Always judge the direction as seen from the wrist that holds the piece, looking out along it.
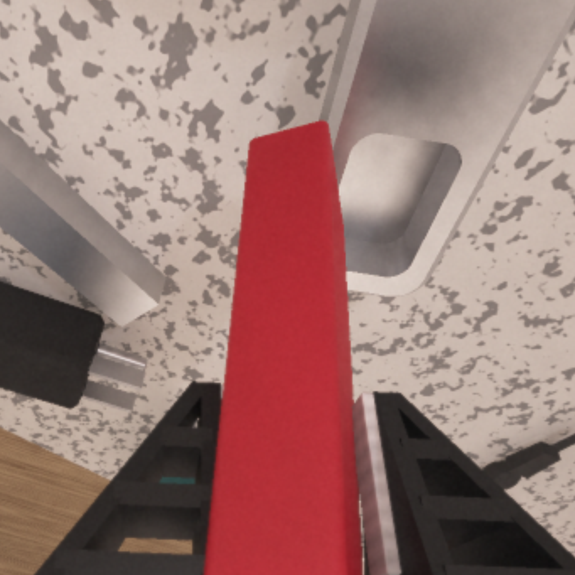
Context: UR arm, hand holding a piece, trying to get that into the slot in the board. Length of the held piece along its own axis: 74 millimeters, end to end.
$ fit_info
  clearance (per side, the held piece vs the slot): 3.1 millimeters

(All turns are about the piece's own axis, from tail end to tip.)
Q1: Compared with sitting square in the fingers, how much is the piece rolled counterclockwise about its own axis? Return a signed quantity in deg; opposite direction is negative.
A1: 24

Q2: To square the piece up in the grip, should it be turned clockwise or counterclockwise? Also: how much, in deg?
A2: Clockwise, 24°
